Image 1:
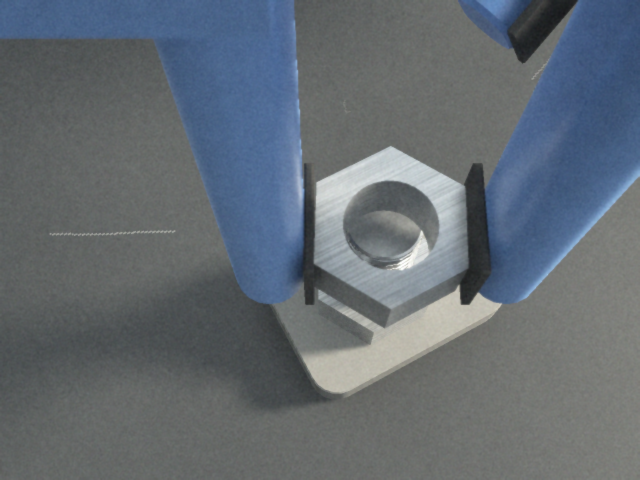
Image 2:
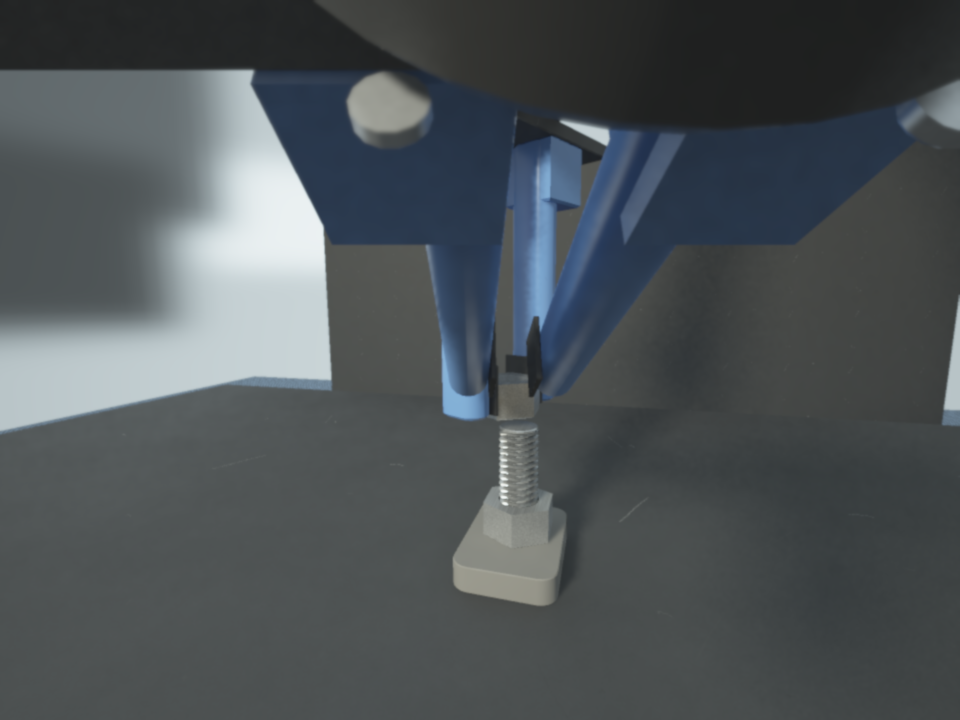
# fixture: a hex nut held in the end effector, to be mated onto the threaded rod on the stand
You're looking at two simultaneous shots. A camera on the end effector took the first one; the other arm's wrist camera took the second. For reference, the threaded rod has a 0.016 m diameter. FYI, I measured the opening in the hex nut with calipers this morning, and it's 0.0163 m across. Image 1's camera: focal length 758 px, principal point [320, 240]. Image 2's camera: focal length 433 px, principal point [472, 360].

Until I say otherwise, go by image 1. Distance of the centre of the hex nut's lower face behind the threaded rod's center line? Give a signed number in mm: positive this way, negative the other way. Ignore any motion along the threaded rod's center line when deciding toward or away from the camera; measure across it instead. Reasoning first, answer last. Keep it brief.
Image 1: lower end at [384, 251], threaded rod at [384, 221]
Image 2: lower end at [505, 411], threaded rod at [518, 425]
Let g be the gap along the axis, d the offset away from image 1's camera, and s the offset to the right in image 1
s ≈ 1.2 mm
In image 1 it looks -5.3 mm out along the axis: 0.38 g + 0.93 d - 0.01 s = -5.3
In image 2 it looks 5.7 mm out along the axis: 0.96 g - 0.22 d - 0.17 s = 5.7
Solving: g = 4.4 mm, d = -7.5 mm
Answer: -7.5

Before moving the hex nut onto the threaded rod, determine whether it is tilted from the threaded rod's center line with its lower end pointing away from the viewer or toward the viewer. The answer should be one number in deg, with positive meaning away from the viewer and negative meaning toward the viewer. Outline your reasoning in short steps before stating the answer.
If it were straight, the hex nut would be seen about 20° from end-on
It's seen about 20° from end-on
Its back end leans 20 - 20 = 0°
Answer: 0

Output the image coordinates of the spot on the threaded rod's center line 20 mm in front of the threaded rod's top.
[394, 178]

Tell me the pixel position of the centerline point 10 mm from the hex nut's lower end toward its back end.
[389, 231]

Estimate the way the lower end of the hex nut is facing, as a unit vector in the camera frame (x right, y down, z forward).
[0.00, 0.35, 0.94]

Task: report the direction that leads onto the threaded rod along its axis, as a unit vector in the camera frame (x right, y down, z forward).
[0.00, 0.35, 0.94]

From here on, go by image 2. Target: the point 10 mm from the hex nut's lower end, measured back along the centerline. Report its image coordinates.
[505, 387]

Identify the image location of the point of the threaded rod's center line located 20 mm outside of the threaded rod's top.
[519, 375]

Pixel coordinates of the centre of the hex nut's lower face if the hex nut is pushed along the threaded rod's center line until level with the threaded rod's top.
[505, 421]

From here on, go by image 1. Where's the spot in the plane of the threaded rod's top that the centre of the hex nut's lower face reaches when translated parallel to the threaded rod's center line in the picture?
[382, 258]

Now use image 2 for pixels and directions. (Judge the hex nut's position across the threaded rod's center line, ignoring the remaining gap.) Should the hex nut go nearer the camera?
Yes

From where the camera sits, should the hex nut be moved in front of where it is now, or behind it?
in front

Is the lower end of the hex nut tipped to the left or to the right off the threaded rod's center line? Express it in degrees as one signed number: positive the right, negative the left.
0
